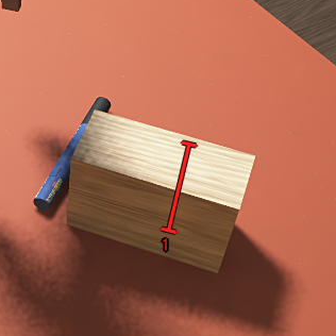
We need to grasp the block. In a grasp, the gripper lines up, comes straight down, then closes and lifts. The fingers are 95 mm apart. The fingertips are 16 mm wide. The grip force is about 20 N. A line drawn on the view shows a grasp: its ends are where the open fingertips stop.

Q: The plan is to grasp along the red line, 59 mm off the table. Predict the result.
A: It's held firmly, and lifts cleanly.
